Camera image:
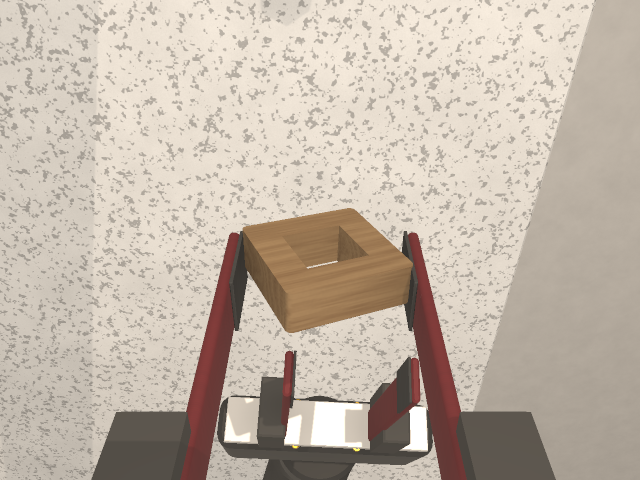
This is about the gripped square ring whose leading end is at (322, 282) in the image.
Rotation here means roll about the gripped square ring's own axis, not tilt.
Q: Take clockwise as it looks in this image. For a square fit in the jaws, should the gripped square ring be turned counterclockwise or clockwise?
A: clockwise
